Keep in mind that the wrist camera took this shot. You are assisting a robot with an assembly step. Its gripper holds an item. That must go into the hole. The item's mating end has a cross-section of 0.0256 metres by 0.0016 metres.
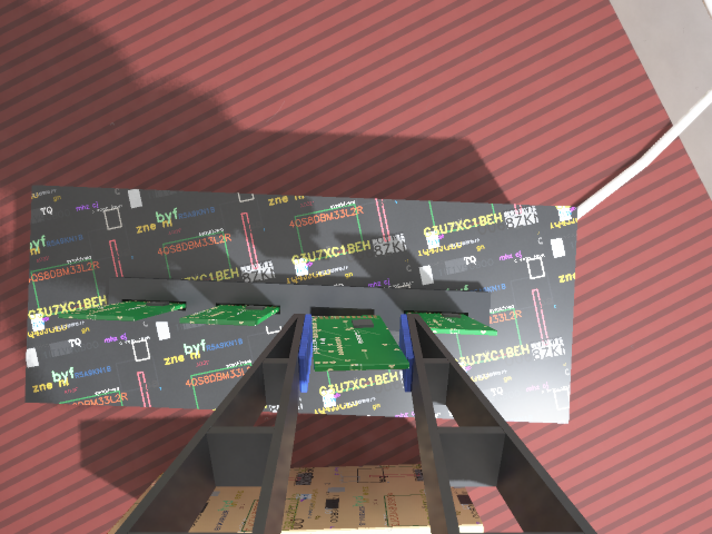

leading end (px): [345, 317]
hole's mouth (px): [342, 312]
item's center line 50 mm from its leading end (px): [360, 361]
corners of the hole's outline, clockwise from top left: [310, 306], [374, 309], [374, 318], [309, 315]
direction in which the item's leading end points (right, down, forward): [-0.10, -0.14, 0.98]
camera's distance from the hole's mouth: 22.1 cm

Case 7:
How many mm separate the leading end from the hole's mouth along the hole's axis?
Hard to tell when looking along the axis: roughly 19 to 42 mm. A side view would settle it.
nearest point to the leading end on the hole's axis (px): [340, 320]
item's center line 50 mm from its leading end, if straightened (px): [342, 337]
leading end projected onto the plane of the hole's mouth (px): [346, 310]

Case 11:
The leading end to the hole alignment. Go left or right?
left

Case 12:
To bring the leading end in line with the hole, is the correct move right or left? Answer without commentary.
left

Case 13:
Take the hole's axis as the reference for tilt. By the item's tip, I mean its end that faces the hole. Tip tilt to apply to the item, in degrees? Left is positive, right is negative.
-6°

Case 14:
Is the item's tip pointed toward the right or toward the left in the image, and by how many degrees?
Toward the left, 6°

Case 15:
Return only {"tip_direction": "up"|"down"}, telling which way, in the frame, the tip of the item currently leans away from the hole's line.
{"tip_direction": "up"}

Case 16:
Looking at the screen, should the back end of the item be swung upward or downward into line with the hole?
upward

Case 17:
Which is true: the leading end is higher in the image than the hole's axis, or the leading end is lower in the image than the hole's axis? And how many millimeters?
higher, 1.0 mm

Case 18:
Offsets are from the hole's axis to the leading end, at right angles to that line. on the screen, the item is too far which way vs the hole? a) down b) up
b
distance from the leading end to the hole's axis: 2.2 mm
